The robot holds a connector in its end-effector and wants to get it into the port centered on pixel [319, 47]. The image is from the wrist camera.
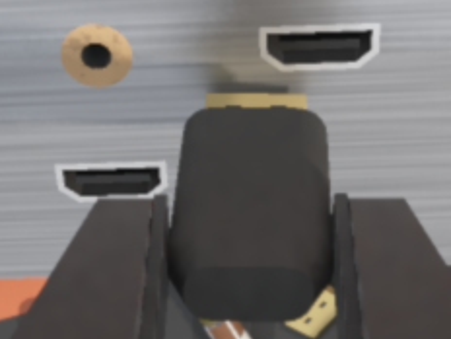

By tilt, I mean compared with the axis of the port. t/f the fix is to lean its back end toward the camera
false
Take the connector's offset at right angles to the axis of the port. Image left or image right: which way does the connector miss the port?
Image left
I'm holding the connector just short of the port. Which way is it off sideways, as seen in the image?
Left.
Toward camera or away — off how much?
7.9 mm away from the camera.
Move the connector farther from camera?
No
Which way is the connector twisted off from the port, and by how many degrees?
Clockwise, 2°
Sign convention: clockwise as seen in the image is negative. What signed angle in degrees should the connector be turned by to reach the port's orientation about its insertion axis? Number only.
2
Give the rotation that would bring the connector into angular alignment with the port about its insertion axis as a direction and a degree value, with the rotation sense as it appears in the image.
anticlockwise 2 deg
